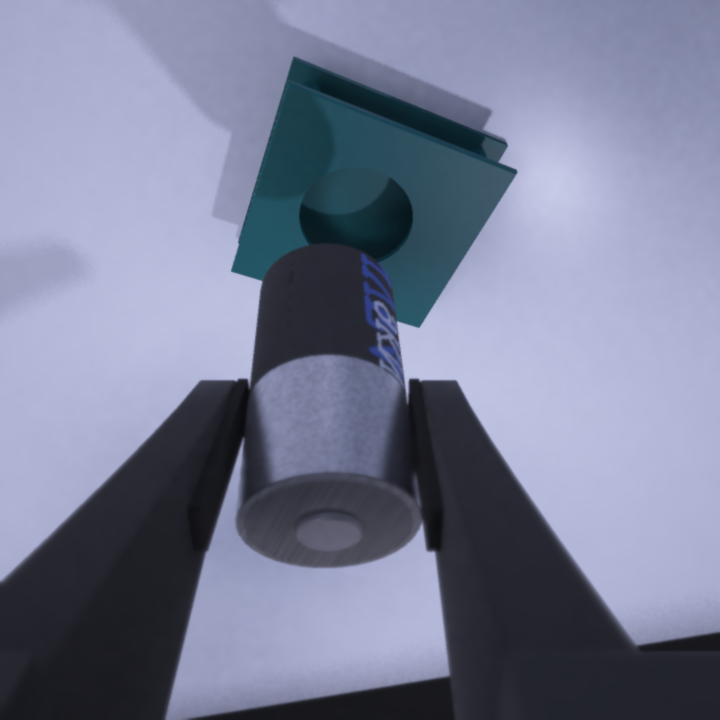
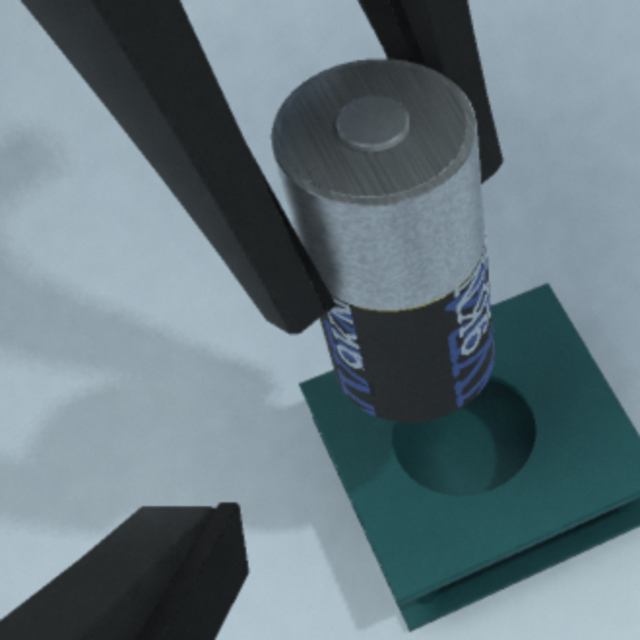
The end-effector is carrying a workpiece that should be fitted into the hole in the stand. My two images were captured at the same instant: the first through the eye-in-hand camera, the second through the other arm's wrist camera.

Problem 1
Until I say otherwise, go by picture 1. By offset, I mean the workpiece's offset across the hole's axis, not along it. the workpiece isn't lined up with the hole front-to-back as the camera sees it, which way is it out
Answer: forward, toward the camera
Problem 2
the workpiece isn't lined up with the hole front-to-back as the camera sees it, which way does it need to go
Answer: back, away from the camera
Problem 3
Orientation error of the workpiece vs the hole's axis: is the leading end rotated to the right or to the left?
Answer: Left
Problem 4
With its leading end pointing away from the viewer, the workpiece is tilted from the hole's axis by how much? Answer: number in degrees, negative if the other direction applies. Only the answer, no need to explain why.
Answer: 0
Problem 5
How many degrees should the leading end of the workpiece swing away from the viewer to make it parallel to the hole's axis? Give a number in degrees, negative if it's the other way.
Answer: 0
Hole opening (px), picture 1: (356, 220)
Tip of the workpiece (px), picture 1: (326, 297)
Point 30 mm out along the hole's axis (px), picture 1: (355, 303)
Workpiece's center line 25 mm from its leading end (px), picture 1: (328, 392)
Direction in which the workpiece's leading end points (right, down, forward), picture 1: [-0.05, -0.71, 0.70]
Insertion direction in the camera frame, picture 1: [0.00, -0.72, 0.70]
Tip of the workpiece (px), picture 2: (414, 356)
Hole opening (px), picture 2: (464, 432)
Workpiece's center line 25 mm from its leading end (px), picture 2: (396, 255)
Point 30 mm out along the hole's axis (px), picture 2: (446, 340)
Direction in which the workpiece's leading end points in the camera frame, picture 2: [-0.03, 0.51, 0.86]
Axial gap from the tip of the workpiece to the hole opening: 30.0 mm
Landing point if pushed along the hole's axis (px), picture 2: (436, 446)
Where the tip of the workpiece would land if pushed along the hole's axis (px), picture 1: (331, 214)
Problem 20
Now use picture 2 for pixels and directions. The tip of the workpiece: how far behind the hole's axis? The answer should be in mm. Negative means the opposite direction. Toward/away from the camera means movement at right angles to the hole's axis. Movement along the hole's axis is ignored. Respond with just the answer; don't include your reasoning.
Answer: -1.8
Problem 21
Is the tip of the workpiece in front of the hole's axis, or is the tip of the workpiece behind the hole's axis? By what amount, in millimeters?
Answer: In front, 1.8 mm
